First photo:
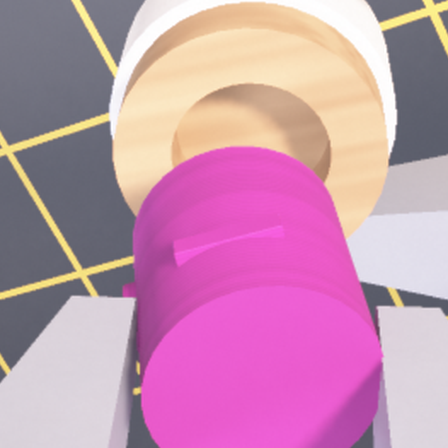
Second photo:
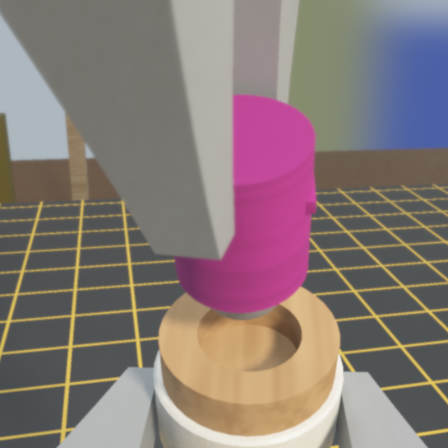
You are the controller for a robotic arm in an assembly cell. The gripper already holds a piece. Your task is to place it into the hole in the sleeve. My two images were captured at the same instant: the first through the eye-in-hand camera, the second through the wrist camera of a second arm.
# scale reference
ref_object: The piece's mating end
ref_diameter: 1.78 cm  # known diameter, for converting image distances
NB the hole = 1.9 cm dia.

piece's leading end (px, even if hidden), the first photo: [230, 202]
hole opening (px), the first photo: [251, 155]
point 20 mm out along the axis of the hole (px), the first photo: [246, 248]
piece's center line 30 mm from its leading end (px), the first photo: [261, 370]
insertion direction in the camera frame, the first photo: [-0.02, -0.40, 0.92]
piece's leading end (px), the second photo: [243, 290]
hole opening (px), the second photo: [249, 331]
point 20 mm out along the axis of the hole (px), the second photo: [252, 242]
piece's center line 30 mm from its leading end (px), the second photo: [237, 151]
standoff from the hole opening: 7.6 mm
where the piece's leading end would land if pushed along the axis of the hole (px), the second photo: [243, 321]
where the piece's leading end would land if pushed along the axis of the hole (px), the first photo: [232, 169]
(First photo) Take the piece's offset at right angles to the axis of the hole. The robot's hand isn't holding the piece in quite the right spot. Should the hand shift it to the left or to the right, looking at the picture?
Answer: It should shift it to the right.
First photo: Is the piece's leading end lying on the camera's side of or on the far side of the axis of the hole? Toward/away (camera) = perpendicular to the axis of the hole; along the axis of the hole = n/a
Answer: far side
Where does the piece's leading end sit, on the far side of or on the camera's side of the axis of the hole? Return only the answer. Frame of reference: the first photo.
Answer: far side
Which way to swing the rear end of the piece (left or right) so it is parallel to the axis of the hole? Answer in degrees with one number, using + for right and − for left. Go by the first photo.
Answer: -8.1
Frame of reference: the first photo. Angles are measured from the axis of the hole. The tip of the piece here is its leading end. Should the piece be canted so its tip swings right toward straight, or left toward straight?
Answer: Right
